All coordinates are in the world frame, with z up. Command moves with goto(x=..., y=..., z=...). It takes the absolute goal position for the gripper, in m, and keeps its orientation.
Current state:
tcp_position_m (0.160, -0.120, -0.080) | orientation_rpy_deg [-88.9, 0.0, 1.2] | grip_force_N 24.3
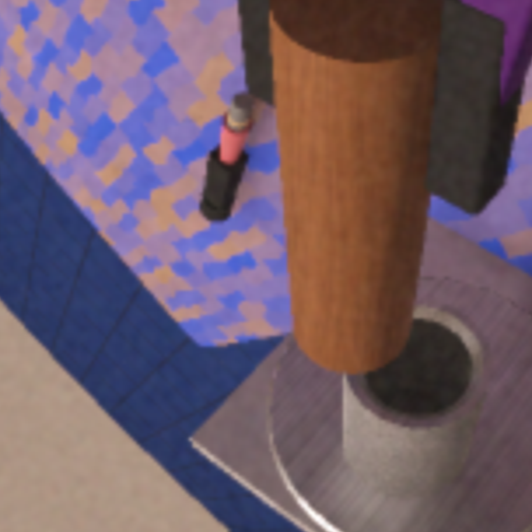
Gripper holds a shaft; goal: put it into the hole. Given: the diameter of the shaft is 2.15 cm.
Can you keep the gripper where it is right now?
goto(x=0.160, y=-0.120, z=-0.080)
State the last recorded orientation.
[-88.9, 0.0, 1.2]
